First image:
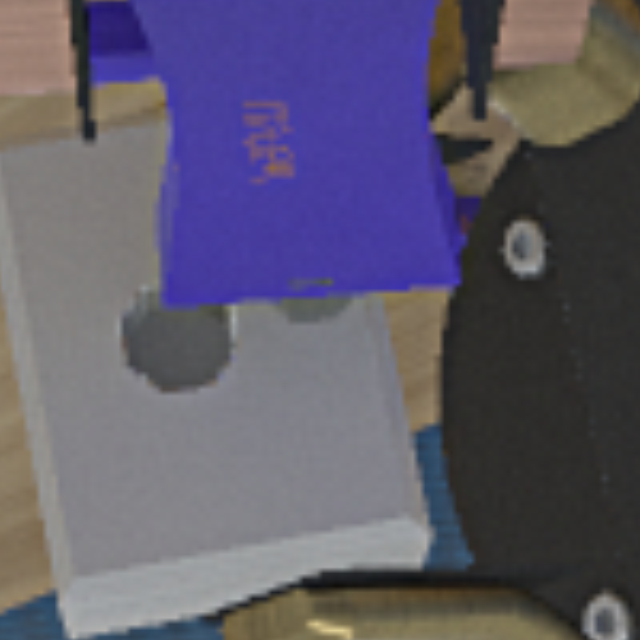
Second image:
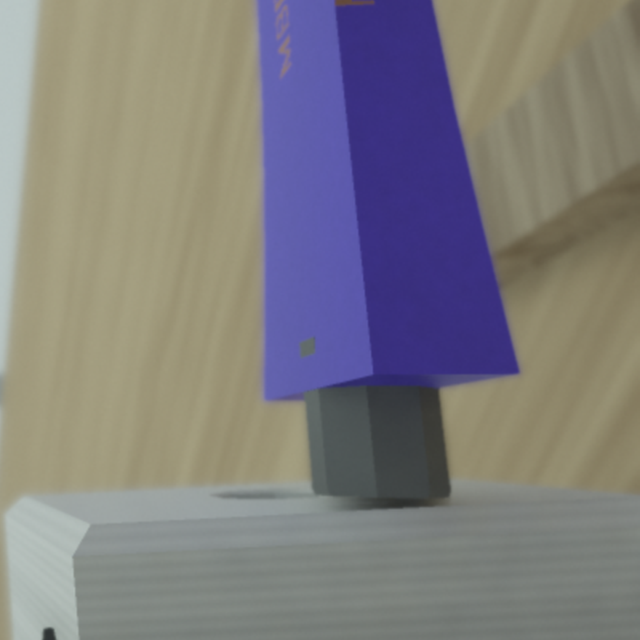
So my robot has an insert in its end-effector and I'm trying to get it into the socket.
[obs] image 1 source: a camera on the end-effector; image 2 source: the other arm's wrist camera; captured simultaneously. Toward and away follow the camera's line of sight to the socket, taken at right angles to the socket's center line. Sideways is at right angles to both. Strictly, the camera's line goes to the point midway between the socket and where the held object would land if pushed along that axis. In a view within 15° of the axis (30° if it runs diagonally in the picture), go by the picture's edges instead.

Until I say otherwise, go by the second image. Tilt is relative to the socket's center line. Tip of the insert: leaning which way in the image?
Left
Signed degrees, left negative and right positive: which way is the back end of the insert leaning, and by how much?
+2.1°
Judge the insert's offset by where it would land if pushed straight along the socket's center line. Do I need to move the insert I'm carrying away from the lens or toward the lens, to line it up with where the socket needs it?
I need to move it away from the lens.
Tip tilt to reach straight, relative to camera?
3.5° away from the camera.
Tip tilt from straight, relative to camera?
3.5° toward the camera.
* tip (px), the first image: [310, 277]
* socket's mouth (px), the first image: [178, 334]
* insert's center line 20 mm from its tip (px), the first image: [302, 175]
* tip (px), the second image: [380, 496]
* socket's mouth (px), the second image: [274, 493]
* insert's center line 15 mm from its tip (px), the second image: [354, 241]
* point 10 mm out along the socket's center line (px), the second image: [256, 344]
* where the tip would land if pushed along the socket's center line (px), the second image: [381, 503]
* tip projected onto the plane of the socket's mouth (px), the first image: [310, 279]
